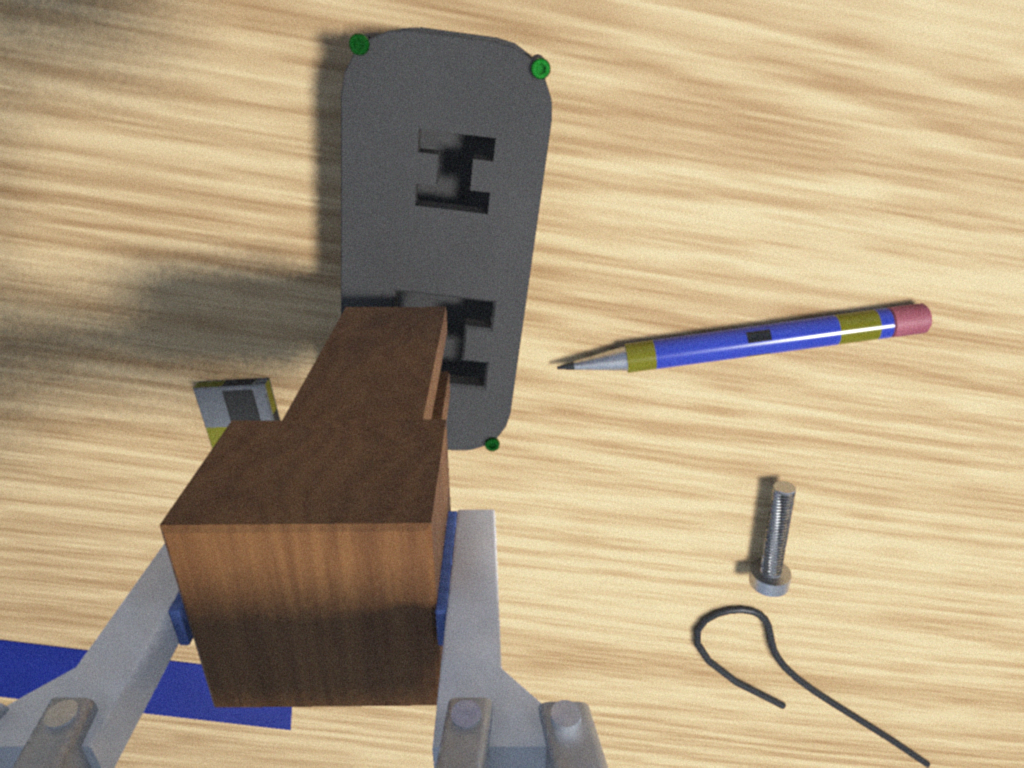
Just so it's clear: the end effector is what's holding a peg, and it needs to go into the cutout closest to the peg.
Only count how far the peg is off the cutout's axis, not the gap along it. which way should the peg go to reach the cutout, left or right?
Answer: right

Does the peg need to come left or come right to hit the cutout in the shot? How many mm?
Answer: Right, 12.9 mm

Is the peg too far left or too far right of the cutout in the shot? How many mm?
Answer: Left, 12.9 mm

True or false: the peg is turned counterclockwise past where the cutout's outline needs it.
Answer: True
